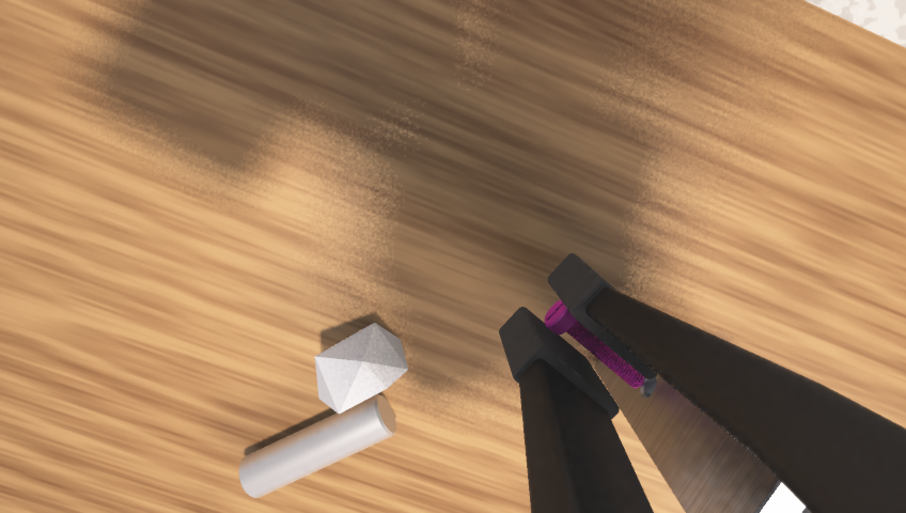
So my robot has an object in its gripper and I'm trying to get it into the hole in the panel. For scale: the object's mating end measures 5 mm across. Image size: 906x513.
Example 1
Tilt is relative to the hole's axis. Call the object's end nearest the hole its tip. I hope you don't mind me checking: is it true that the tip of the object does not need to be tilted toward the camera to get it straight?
No

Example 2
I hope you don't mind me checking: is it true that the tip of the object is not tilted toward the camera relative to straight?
Yes

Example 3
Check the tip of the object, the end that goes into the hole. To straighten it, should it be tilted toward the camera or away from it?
Toward the camera

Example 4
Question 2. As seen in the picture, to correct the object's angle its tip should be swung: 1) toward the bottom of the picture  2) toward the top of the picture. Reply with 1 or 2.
2
